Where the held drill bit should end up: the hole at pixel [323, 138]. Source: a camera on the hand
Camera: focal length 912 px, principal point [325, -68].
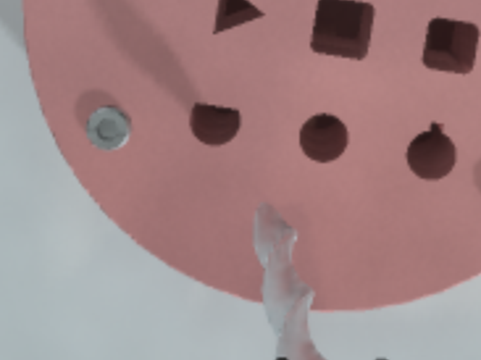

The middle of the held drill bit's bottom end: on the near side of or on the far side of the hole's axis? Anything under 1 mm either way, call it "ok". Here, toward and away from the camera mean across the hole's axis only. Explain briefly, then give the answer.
Leading end at [272, 219], hole at [323, 138]
Gap along the axis ≈ 8.7 mm
Pushed straight in, it lands at [274, 196]
Its miss has a component of 59.0 px to the far side
Scale that way ≈ 7.3 px/mm
Offset = 59.0 / 7.3 = 8.1 mm
=> far side
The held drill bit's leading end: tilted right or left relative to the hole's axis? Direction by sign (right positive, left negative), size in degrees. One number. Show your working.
Leading end at [272, 219]
20 mm back along its center line: [290, 303]
If it were straight, that would be at [266, 287]
The difference has a component of 24.3 px right
At about 9.6 px/mm, that's 24.3 / 9.6 = 2.5 mm
Its rear end leans asin(2.5 / 20) = 7° that way, so its leading end points left
=> -7
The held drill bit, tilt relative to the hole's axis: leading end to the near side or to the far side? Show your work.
If it were straight, the held drill bit would be seen about 20° from end-on
It's seen about 25° from end-on
Its rear end leans 25 - 20 = 5° to the far side, so its leading end points to the near side
=> near side
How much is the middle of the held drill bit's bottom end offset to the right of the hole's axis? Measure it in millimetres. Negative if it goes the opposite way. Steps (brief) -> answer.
Leading end at [272, 219], hole at [323, 138]
Gap along the axis ≈ 8.7 mm
Pushed straight in, it lands at [274, 196]
Its miss has a component of 48.9 px left
Scale that way ≈ 7.38 px/mm
Offset = 48.9 / 7.38 = 6.6 mm
=> -6.6
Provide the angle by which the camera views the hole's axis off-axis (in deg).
15°
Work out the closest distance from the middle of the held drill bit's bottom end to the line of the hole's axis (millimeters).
10.4 mm
